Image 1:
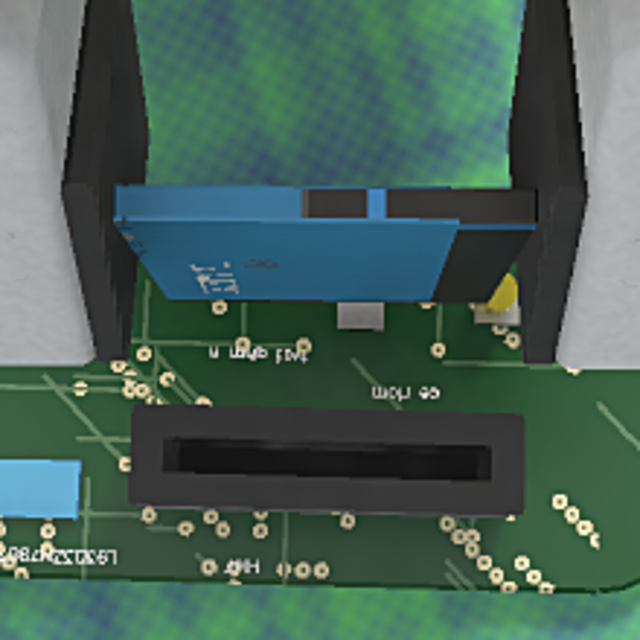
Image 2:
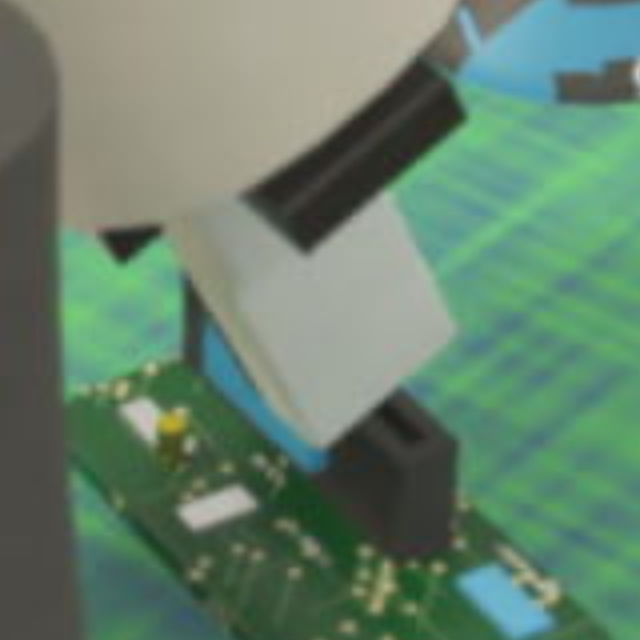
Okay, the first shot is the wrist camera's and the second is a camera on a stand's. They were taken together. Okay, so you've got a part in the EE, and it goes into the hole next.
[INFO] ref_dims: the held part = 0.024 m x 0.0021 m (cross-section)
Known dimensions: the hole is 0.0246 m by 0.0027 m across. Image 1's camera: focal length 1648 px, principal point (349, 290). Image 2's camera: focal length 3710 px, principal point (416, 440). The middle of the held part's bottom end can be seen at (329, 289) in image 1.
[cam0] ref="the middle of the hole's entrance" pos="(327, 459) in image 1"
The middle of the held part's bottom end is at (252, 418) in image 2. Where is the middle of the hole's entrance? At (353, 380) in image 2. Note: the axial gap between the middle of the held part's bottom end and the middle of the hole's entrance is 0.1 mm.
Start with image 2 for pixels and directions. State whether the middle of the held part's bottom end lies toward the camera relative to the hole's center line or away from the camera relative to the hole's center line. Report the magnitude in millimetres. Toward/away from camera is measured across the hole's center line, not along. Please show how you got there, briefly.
Leading end at (252, 418), hole at (353, 380)
Gap along the axis ≈ 0.1 mm
Pushed straight in, it lands at (252, 420)
Its miss has a component of 42.3 px toward the camera
Scale that way ≈ 5.78 px/mm
Offset = 42.3 / 5.78 = 7.3 mm
So: toward, 7.3 mm

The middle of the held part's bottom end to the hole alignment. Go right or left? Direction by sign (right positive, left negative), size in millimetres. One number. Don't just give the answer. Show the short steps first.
Leading end at (252, 418), hole at (353, 380)
Gap along the axis ≈ 0.1 mm
Pushed straight in, it lands at (252, 420)
Its miss has a component of 100.0 px left
Scale that way ≈ 9.53 px/mm
Offset = 100.0 / 9.53 = 10.5 mm
So: 10.5

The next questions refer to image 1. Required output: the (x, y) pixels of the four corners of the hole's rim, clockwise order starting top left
(163, 436), (492, 446), (491, 481), (161, 472)

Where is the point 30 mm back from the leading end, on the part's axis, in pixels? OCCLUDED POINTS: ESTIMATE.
(325, 210)

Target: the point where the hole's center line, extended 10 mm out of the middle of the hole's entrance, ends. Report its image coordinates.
(326, 452)

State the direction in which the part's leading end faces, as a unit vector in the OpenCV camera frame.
[-0.01, 0.15, 0.99]

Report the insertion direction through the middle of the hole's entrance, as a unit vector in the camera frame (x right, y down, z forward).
[-0.01, 0.15, 0.99]

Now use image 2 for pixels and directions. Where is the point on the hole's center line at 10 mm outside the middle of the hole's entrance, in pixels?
(356, 304)

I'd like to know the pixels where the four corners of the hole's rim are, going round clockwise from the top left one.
(280, 325), (301, 318), (429, 438), (407, 446)

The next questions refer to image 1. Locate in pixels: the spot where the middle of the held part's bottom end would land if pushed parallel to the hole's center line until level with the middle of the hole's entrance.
(329, 289)

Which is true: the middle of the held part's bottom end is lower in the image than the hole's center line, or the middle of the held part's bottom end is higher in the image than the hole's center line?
higher

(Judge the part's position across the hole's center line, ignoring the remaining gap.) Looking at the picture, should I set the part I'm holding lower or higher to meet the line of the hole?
lower
